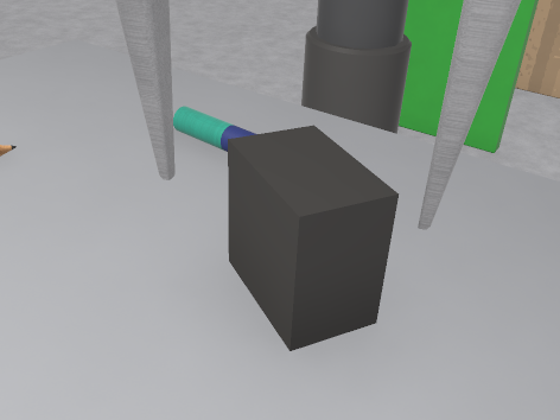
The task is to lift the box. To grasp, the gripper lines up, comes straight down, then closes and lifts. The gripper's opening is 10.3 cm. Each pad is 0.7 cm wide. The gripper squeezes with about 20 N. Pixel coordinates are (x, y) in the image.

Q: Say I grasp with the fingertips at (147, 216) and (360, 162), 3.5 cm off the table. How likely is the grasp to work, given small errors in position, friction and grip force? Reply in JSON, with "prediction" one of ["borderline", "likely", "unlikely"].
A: {"prediction": "likely"}
